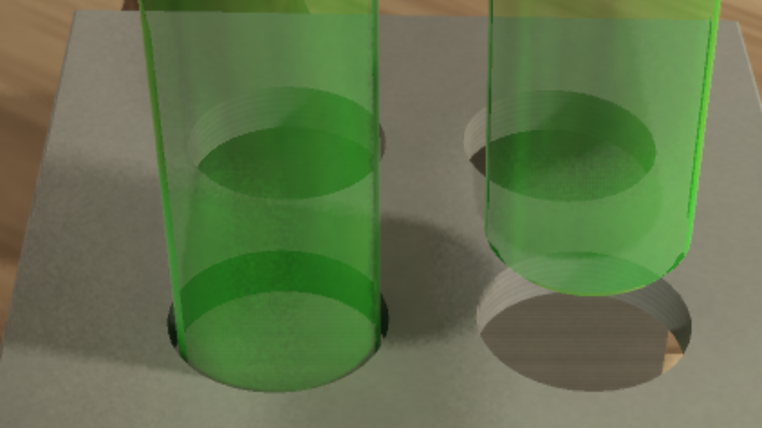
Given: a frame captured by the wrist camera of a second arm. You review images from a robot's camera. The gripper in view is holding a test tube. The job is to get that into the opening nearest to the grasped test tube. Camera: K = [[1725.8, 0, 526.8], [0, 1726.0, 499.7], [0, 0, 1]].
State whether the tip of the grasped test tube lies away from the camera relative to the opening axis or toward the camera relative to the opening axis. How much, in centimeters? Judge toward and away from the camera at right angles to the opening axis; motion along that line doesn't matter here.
away, 0.09 cm

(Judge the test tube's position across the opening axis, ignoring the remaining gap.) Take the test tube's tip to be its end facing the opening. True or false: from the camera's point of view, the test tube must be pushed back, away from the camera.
False

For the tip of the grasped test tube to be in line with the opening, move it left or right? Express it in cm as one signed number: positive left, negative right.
-0.04

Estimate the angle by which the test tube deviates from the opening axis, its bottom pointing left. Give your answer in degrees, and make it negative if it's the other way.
-1.5

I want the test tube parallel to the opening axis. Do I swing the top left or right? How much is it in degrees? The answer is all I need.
right, 1.5°
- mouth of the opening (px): (584, 318)
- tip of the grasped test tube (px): (587, 237)
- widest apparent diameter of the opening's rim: 216 px
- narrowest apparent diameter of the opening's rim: 139 px
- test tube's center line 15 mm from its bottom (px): (598, 73)
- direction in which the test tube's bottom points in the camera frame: [-0.03, 0.70, 0.71]
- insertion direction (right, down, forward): [-0.06, 0.69, 0.72]
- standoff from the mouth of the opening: 0.76 cm
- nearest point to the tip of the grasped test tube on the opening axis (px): (591, 245)
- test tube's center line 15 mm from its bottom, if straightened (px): (603, 75)
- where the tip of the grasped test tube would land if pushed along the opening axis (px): (579, 311)
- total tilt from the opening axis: 1.5°
